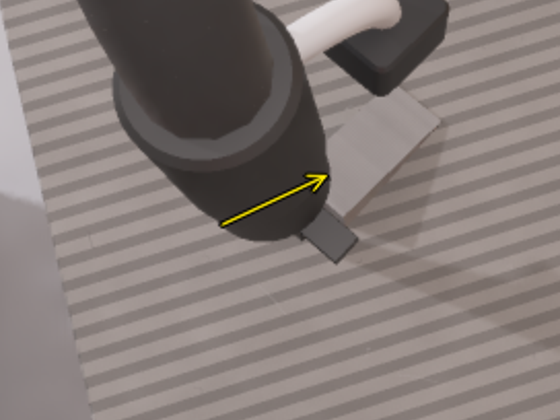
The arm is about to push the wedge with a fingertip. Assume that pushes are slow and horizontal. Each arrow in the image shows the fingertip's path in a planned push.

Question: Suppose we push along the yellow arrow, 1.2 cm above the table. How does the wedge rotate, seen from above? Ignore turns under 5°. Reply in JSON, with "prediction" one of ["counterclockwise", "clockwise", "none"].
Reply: {"prediction": "none"}

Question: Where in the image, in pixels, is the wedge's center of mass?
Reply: (356, 162)

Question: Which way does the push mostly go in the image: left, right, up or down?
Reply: right

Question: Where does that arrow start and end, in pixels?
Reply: From (222, 224) to (325, 176)
